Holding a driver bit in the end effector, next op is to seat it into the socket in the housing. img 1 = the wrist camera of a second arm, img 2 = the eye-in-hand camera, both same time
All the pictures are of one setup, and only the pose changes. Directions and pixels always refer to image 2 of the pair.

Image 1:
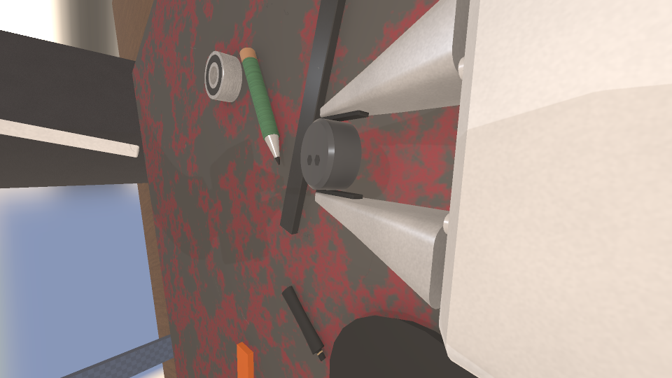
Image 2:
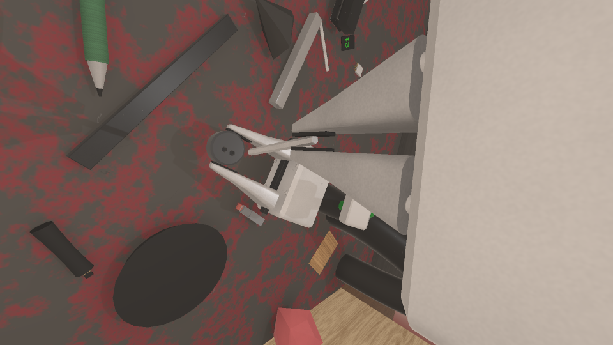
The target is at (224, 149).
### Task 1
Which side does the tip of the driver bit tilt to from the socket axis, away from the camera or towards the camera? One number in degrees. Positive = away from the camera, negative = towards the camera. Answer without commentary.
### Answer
-3
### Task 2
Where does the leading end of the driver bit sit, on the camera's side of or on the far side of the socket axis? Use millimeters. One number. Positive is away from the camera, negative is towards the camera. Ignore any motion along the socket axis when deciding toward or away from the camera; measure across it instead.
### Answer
-2.8
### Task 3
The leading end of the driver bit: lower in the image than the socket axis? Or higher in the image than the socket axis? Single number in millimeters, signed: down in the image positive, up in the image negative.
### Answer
0.9
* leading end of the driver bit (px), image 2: (250, 152)
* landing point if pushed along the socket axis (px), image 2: (221, 150)
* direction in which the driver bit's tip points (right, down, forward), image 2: [-0.64, 0.03, 0.77]

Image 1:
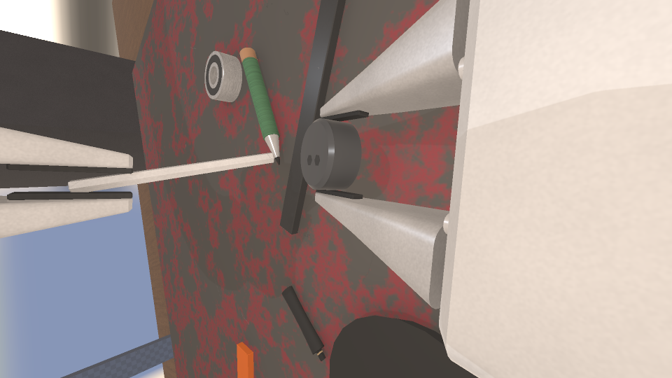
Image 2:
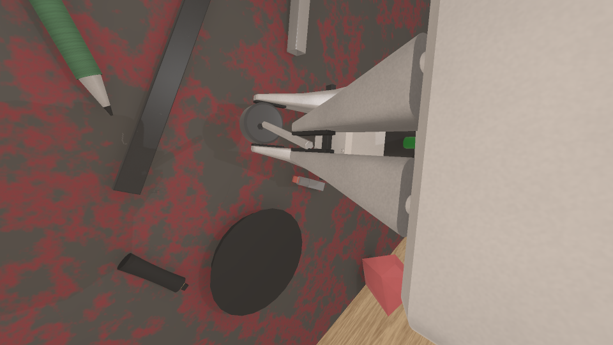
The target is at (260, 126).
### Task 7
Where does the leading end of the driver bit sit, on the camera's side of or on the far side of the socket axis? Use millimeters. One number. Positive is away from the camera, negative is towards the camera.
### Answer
-2.5
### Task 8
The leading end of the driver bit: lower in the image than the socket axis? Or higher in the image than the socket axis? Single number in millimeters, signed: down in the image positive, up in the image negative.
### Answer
-0.7
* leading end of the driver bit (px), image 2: (264, 124)
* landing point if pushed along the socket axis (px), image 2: (257, 126)
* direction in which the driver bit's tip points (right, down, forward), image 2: [-0.46, -0.31, 0.83]
